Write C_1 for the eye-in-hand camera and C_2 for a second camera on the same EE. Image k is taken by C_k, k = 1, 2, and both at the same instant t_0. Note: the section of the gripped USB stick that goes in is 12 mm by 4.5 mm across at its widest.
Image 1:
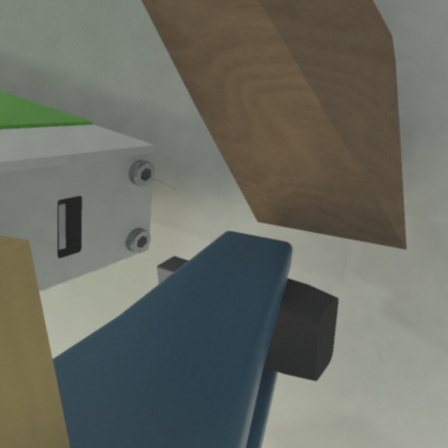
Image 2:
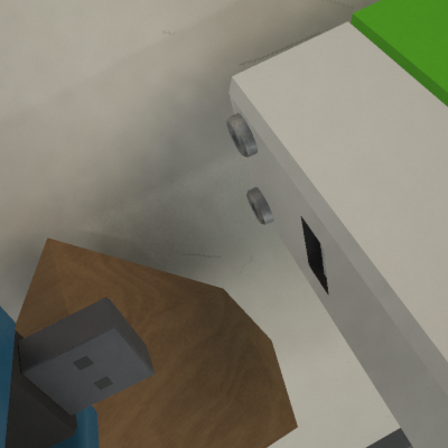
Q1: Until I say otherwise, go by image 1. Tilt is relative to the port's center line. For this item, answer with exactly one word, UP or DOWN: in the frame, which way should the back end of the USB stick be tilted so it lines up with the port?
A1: DOWN
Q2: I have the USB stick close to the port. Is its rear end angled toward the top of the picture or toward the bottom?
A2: Top
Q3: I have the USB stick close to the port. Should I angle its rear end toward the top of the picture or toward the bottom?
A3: Bottom
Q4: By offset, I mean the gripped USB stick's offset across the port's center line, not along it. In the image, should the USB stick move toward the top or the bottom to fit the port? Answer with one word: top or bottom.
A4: top
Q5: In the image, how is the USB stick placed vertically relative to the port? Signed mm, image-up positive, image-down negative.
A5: -4.0 mm
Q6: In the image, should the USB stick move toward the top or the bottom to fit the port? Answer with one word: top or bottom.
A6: top
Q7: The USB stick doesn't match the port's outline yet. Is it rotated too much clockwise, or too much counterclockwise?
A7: It's rotated too much counterclockwise.
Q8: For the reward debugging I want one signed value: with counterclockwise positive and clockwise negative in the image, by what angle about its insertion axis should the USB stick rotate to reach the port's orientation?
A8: -8°
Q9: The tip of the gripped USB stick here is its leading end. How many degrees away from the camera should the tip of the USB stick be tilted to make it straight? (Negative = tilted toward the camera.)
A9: -2°
